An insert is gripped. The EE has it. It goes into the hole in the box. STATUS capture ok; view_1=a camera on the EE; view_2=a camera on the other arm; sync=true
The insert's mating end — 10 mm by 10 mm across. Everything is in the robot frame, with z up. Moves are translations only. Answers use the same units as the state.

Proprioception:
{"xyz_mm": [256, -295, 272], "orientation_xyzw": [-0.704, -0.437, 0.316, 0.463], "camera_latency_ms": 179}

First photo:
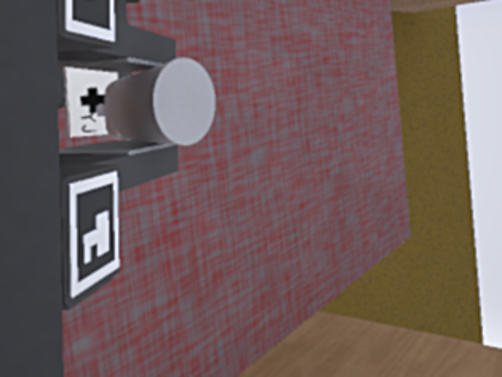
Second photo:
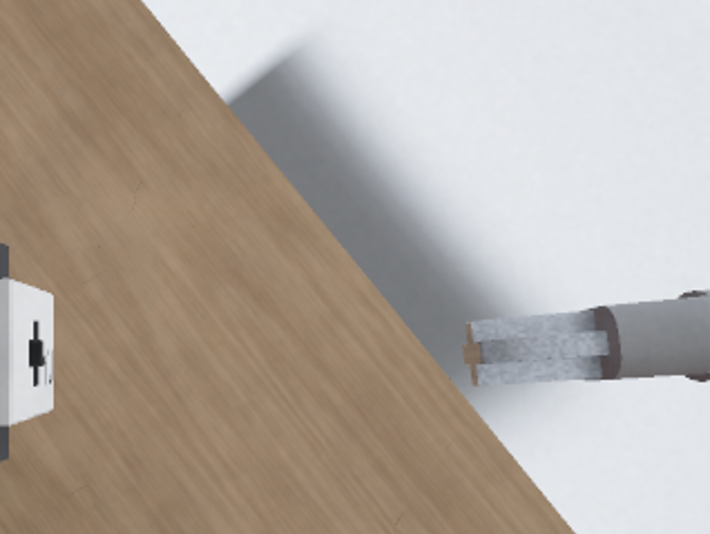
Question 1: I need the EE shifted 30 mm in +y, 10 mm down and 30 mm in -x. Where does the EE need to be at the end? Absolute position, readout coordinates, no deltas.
[226, -265, 262]
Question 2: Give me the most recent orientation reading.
[-0.704, -0.437, 0.316, 0.463]
